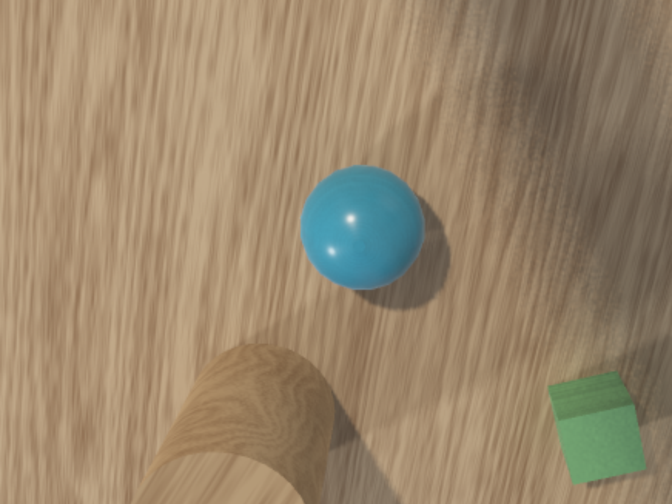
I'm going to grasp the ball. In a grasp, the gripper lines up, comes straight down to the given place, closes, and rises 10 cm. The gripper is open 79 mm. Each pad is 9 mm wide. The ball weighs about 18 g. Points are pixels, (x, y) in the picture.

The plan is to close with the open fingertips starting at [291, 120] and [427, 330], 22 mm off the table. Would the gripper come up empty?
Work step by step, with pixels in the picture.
Way in: clear.
The fingers overlap it by 17 mm from their tips.
Width at the pads: 37 mm
Once gripped, the pads press on it about 10° from head-on.
Weight: about 18 g
Center of mass: [362, 227], 0 mm horizontally from the middle of where it's gripped
The pads can hold that.
Answer: No
